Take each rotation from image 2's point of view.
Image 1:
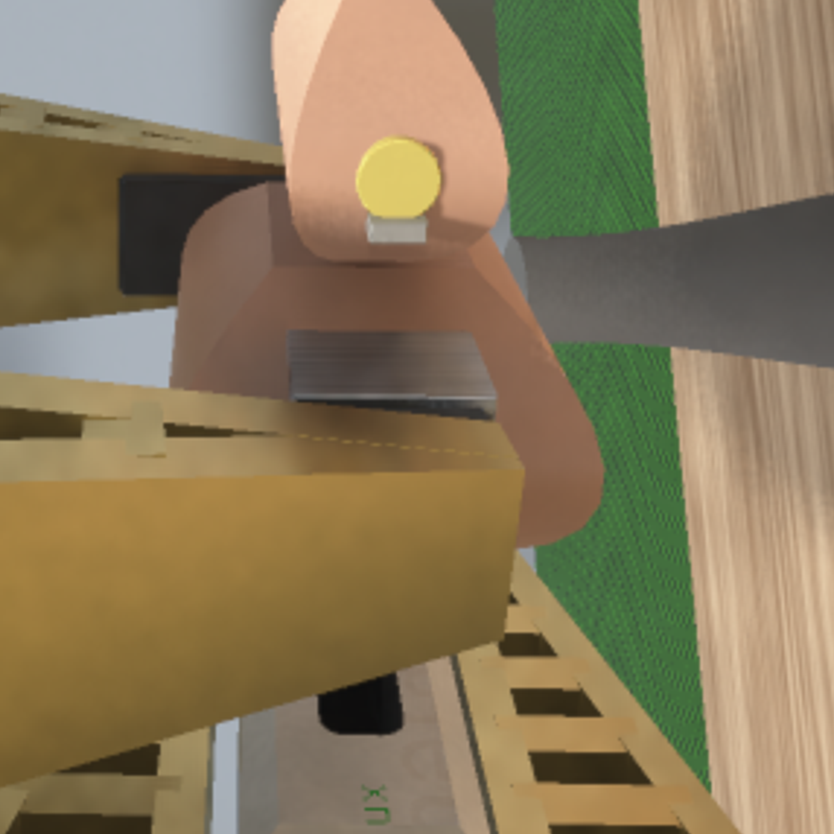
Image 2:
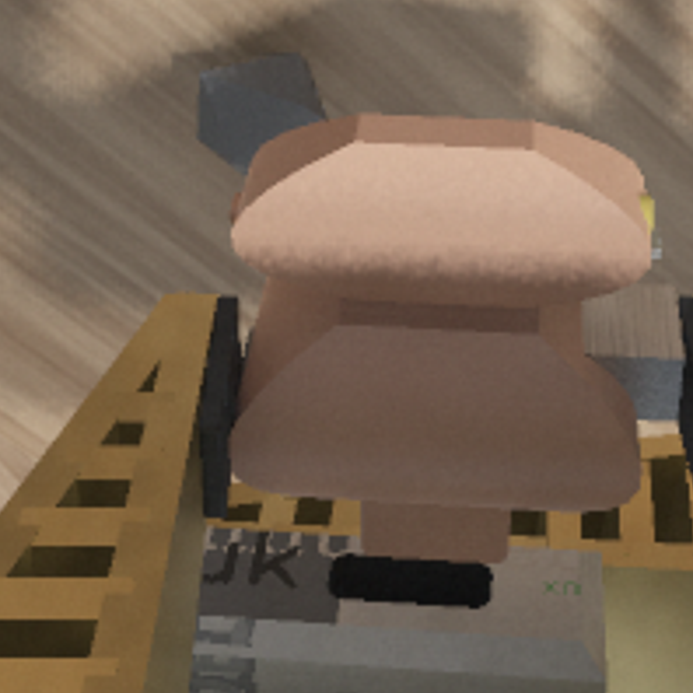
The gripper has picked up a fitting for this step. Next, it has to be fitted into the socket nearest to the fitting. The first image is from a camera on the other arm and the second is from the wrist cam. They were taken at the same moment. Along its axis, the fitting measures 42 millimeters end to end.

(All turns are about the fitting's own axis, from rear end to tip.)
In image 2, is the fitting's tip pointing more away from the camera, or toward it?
away
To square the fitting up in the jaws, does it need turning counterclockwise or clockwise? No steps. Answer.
counterclockwise
